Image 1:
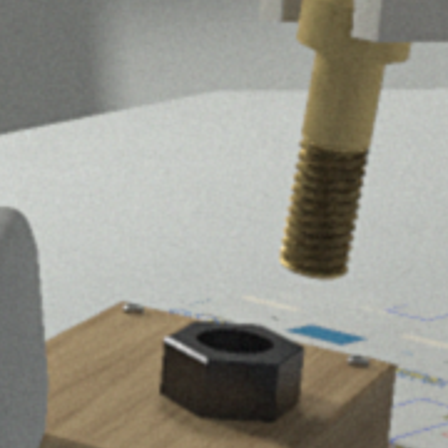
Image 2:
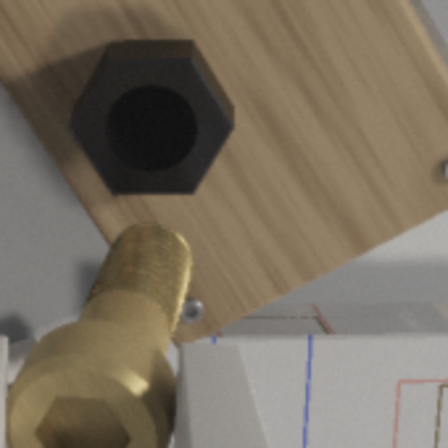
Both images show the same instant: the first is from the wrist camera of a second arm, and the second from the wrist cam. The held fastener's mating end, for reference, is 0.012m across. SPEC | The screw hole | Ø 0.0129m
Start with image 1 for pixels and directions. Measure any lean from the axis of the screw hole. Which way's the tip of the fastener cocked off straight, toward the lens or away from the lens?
Away
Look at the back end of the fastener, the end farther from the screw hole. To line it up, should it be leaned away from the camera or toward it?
Away
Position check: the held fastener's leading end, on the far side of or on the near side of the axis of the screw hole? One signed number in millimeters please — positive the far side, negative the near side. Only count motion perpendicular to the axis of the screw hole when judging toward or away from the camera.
10
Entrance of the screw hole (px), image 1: [235, 341]
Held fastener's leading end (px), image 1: [312, 266]
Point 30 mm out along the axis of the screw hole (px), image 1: [252, 160]
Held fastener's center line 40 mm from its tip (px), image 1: [354, 37]
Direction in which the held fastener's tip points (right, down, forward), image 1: [-0.15, 0.97, 0.20]
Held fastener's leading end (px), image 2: [151, 261]
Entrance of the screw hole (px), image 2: [151, 128]
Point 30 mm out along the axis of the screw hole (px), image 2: [144, 209]
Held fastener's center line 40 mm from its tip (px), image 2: [96, 400]
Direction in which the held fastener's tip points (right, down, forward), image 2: [0.20, -0.35, 0.92]
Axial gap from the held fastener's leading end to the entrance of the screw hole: 11 mm
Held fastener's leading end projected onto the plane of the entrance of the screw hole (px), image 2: [153, 229]
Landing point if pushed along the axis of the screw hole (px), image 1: [306, 331]
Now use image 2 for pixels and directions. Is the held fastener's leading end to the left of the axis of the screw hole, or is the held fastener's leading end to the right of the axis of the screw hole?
Right
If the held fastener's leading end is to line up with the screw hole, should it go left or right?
Left
